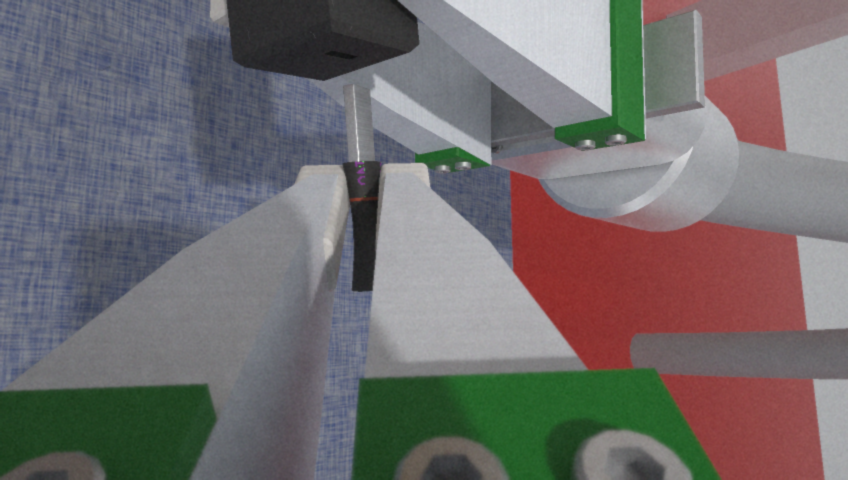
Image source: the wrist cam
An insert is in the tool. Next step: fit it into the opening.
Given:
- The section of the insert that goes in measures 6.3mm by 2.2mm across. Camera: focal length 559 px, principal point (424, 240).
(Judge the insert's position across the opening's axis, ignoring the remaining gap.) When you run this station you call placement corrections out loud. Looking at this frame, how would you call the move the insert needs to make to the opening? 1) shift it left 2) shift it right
1
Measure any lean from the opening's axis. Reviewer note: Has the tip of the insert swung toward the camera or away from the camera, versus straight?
The tip has swung 2° toward the camera.
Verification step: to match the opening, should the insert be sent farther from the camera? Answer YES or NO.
YES
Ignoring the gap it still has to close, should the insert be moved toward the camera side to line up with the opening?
No
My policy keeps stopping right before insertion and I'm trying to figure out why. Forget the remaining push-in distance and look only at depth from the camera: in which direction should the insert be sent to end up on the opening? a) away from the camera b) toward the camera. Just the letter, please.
a
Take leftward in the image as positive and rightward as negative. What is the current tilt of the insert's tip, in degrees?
-2°
